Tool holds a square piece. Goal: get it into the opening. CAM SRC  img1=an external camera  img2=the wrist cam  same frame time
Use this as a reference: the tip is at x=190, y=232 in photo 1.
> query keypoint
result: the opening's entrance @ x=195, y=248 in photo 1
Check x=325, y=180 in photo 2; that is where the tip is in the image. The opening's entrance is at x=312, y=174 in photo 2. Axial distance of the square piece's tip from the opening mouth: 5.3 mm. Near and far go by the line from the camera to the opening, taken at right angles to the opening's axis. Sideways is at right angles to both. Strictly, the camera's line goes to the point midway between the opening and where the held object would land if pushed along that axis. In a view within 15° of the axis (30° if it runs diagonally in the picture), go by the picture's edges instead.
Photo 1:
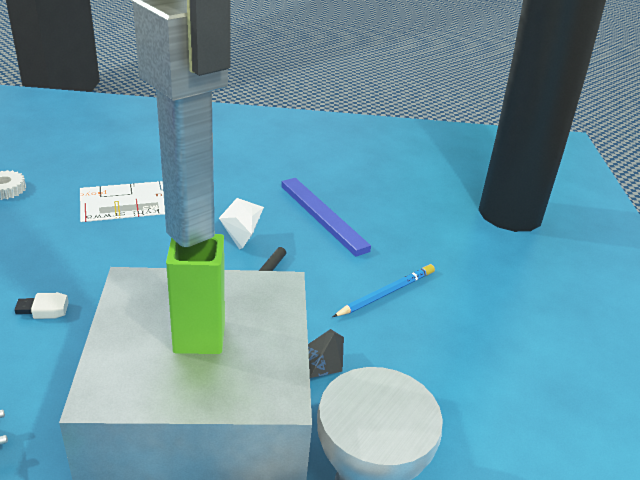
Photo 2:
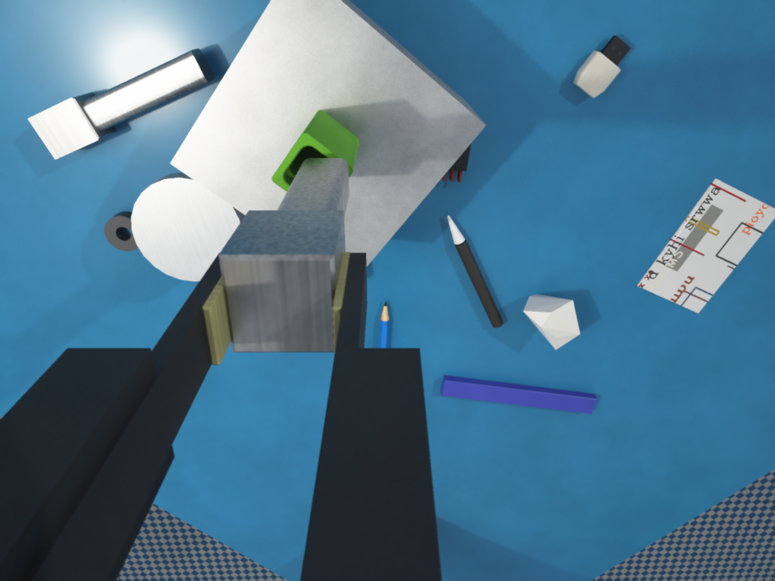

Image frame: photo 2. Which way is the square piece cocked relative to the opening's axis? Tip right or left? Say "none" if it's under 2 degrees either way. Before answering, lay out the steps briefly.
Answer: Tip at x=325, y=180
50 mm back along its center line: x=310, y=223
If it were straight, that would be at x=310, y=223
The difference has a component of 0.0 px right
At about 3.18 px/mm, that's 0.0 / 3.18 = 0.0 mm
Its back end leans asin(0.0 / 50) = 0° that way
=> none

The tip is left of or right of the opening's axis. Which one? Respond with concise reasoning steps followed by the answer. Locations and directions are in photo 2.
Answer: Tip at x=325, y=180, opening at x=312, y=174
Gap along the axis ≈ 5.3 mm
Pushed straight in, it lands at x=327, y=177
Its miss has a component of 14.7 px right
Scale that way ≈ 2.51 px/mm
Offset = 14.7 / 2.51 = 5.9 mm
=> right

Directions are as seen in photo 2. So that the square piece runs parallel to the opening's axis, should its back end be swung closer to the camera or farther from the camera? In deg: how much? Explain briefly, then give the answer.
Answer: If it were straight, the square piece would be seen about 17° from end-on
It's seen about 17° from end-on
Its back end leans 17 - 17 = 0°
=> 0 degrees
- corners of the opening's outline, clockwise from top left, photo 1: x=178, y=236, x=217, y=237, x=214, y=261, x=173, y=260
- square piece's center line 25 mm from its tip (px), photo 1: x=188, y=187
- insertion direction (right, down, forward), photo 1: [-0.07, 0.81, 0.58]
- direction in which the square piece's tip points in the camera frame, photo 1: [-0.07, 0.81, 0.58]
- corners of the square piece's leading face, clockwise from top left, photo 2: x=301, y=157, x=348, y=157, x=349, y=203, x=304, y=203
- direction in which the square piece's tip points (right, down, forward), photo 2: [0.00, -0.45, 0.89]
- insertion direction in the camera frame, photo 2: [0.00, -0.45, 0.89]
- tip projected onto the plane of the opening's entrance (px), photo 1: x=190, y=241

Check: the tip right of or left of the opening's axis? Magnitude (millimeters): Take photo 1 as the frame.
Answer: 2.2 mm left

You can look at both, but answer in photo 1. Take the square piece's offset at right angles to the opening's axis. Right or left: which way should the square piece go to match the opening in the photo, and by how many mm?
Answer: Right, 2.2 mm
